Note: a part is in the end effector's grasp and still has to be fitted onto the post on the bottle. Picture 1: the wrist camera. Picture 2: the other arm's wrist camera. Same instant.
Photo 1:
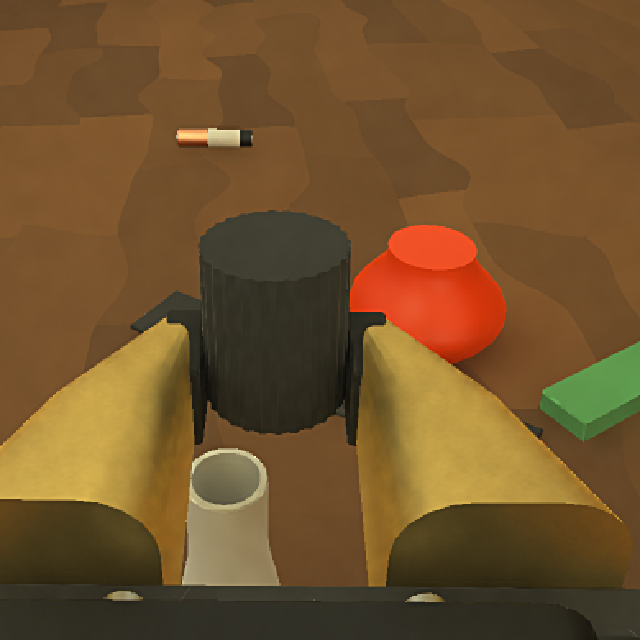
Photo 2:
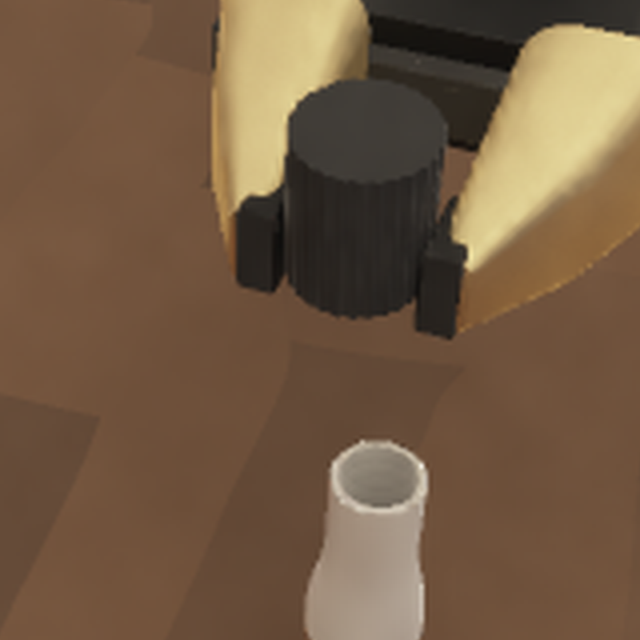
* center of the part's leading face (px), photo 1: (276, 387)
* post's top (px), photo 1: (225, 477)
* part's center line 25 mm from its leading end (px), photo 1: (274, 260)
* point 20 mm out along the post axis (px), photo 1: (222, 403)
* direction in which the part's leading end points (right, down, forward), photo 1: [0.01, 0.91, 0.42]
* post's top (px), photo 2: (378, 476)
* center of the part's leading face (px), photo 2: (357, 266)
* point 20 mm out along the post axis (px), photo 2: (386, 398)
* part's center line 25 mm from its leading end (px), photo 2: (365, 145)
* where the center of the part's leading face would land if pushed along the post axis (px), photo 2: (346, 411)
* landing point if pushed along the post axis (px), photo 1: (276, 529)
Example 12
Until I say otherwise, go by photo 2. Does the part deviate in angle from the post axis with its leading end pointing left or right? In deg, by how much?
0°
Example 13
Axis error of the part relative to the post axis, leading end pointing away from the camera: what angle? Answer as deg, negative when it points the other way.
3
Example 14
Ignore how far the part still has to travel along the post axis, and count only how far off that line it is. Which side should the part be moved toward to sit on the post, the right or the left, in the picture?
right
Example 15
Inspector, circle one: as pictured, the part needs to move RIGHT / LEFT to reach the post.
Right
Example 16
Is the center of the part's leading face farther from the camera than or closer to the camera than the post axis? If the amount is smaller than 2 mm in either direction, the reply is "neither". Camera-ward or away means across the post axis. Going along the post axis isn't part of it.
farther
